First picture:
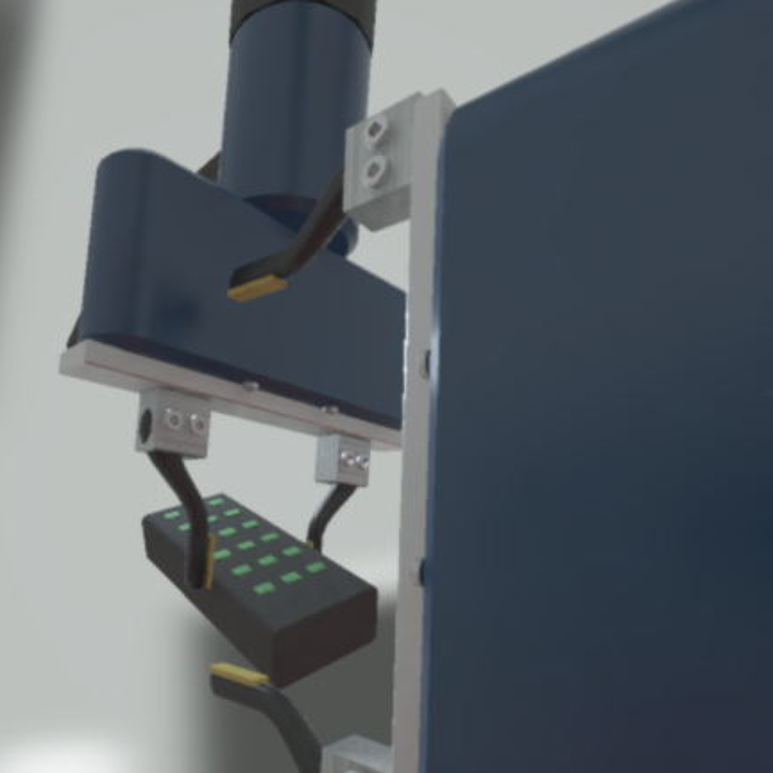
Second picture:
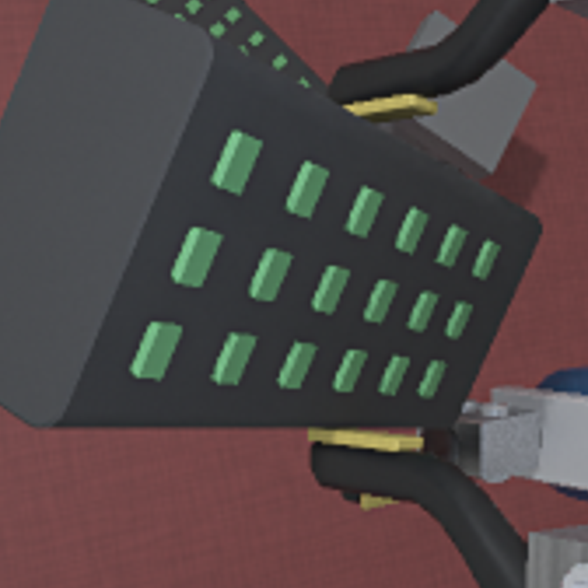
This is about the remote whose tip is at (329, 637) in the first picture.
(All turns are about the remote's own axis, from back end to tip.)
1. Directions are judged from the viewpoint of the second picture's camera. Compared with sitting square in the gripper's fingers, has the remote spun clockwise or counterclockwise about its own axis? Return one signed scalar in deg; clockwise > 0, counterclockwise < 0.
23
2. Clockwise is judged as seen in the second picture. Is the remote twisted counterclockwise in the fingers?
no
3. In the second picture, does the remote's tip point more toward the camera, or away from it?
away
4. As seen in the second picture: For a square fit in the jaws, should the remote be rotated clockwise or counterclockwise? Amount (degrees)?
23 degrees counterclockwise
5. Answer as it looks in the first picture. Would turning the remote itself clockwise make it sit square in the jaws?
yes
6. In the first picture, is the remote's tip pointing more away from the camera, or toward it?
toward
